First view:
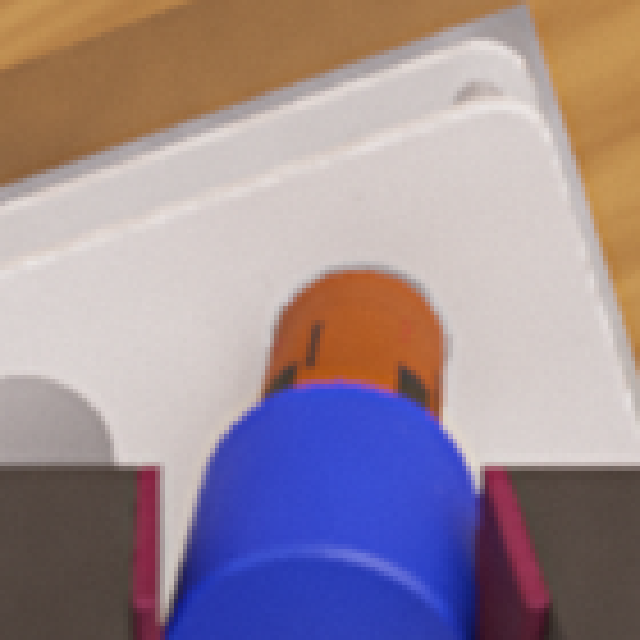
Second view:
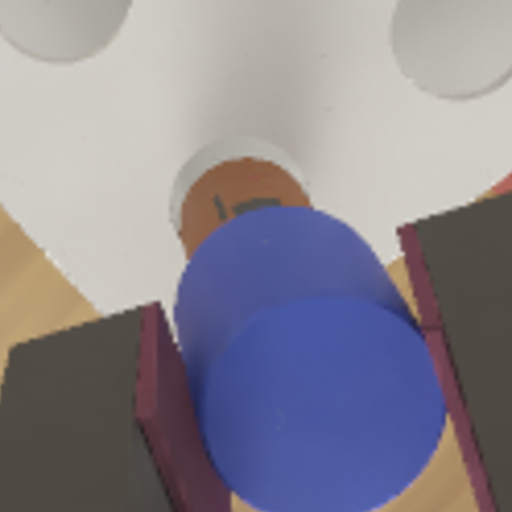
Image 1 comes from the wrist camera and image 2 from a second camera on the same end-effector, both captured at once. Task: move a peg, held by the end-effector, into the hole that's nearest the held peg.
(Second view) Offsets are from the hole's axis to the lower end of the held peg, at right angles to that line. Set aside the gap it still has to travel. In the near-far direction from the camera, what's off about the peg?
It's too far from the camera.
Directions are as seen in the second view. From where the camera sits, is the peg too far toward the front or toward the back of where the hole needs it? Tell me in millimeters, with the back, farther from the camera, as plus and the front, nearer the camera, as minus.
+1.2 mm
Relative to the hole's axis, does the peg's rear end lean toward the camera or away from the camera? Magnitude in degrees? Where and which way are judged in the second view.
2.5° toward
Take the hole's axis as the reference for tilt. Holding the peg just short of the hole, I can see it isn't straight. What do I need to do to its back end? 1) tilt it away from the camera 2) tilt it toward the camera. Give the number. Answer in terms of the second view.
1
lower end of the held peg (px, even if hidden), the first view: [359, 344]
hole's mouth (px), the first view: [358, 349]
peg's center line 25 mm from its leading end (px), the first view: [344, 460]
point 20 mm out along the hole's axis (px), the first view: [362, 433]
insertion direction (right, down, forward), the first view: [0.05, -0.46, 0.89]
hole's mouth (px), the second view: [239, 204]
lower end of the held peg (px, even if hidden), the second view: [243, 218]
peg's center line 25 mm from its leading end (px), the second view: [270, 282]
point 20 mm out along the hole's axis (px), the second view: [250, 261]
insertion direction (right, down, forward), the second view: [-0.04, -0.40, 0.91]
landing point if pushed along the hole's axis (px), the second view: [242, 213]
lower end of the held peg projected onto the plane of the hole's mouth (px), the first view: [359, 336]
